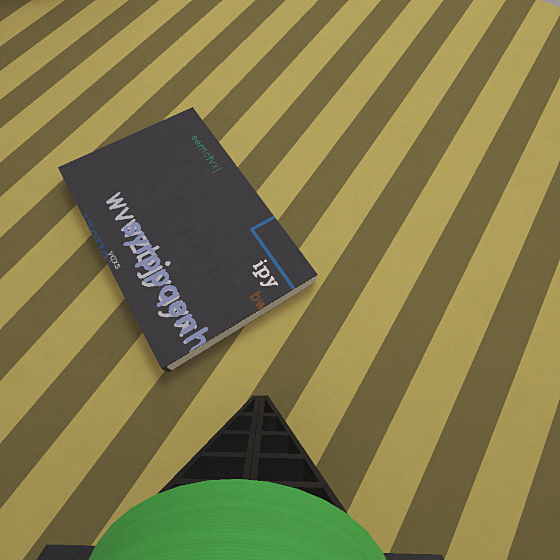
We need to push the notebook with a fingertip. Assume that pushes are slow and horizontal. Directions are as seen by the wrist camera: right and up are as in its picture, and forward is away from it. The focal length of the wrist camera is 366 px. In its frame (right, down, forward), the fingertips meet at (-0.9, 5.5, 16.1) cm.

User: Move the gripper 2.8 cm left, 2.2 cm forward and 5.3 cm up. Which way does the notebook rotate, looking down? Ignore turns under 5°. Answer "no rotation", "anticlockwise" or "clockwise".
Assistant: no rotation
